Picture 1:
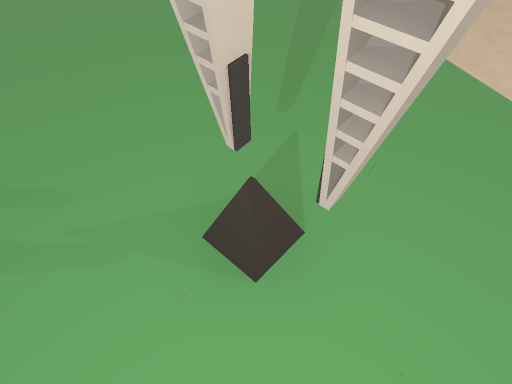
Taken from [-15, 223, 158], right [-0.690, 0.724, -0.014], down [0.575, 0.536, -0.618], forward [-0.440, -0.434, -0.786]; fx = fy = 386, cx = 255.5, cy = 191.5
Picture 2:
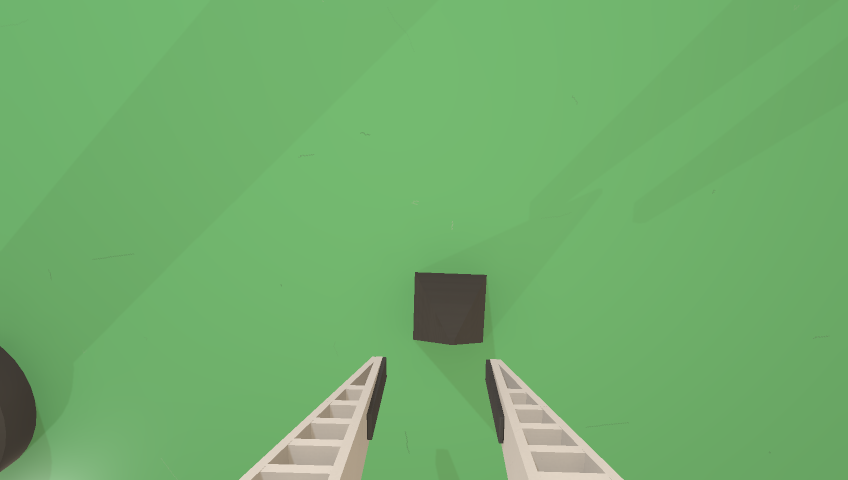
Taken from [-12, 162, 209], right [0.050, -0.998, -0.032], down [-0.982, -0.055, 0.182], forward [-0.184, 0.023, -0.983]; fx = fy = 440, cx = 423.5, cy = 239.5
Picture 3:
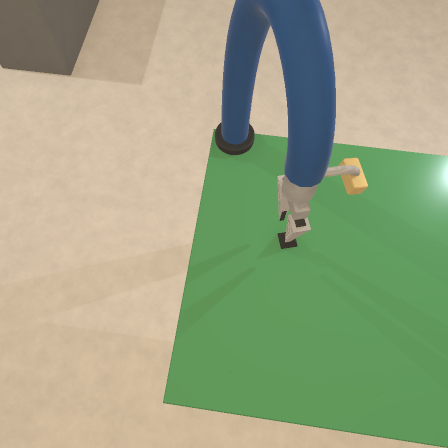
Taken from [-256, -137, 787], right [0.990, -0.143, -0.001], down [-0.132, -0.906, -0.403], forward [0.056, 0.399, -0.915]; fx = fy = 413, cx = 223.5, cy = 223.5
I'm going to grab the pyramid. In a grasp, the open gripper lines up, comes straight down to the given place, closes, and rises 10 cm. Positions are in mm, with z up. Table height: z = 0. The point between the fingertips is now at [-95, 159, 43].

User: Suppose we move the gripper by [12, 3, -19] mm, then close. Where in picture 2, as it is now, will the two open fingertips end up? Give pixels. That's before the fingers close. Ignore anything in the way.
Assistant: [385, 322] and [475, 324]

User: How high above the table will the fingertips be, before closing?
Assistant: 24 mm

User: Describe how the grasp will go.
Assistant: It's held firmly, and lifts cleanly.
